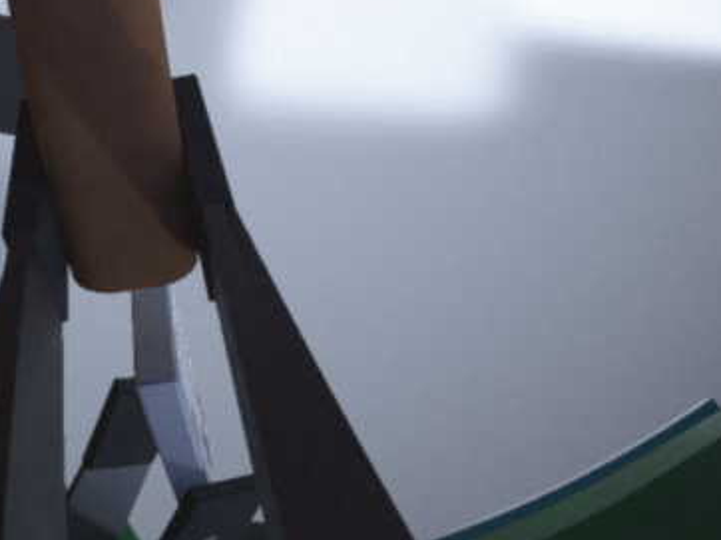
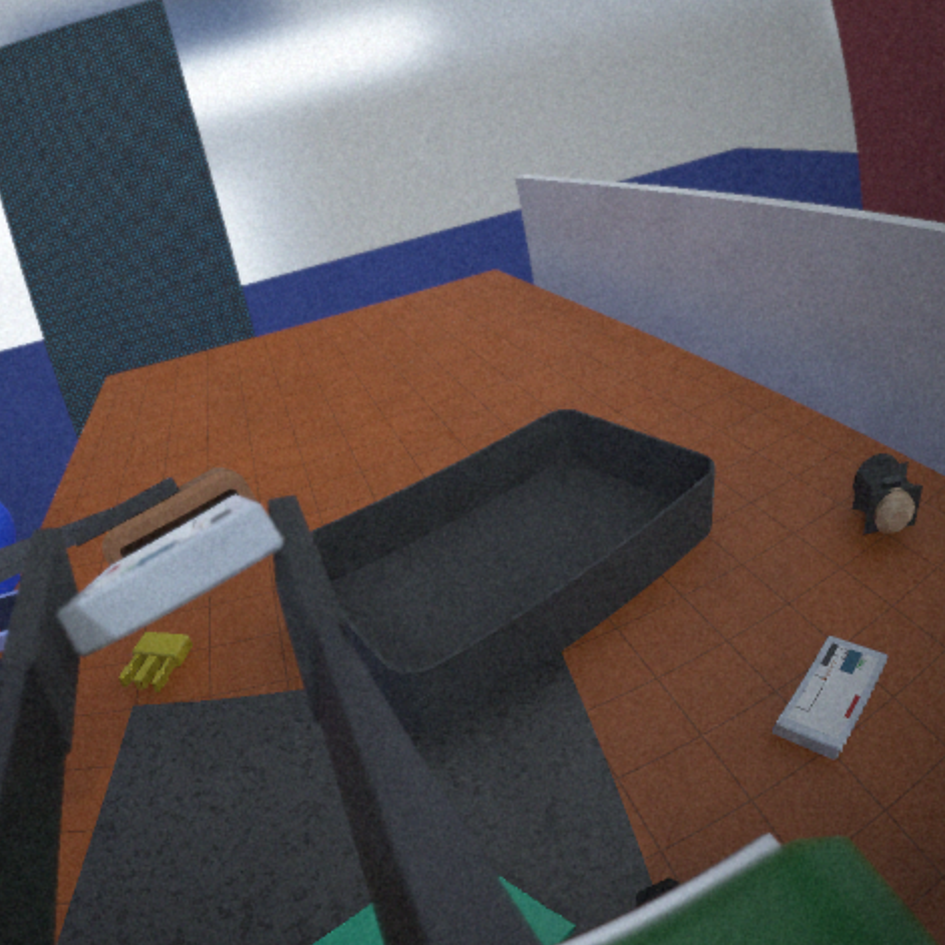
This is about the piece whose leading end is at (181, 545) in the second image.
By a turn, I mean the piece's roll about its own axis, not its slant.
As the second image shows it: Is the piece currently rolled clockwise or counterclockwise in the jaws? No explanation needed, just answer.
counterclockwise
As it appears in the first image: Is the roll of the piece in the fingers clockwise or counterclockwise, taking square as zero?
clockwise
